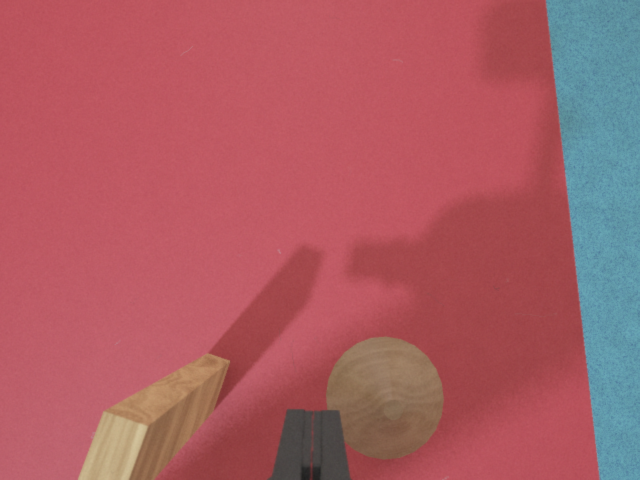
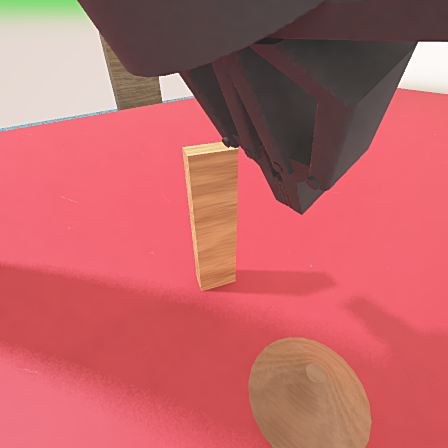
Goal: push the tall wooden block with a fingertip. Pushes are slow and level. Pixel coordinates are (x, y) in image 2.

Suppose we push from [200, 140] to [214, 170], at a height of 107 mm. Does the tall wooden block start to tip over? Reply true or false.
true
